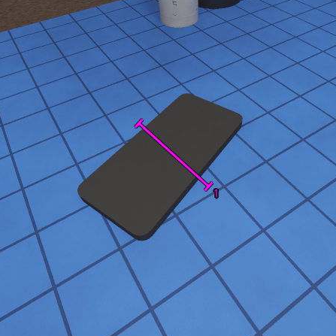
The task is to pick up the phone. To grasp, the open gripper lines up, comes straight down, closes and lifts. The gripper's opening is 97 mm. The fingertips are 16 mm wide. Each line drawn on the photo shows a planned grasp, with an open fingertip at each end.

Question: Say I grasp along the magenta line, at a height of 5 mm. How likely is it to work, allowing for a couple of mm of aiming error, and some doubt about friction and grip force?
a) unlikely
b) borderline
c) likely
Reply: a
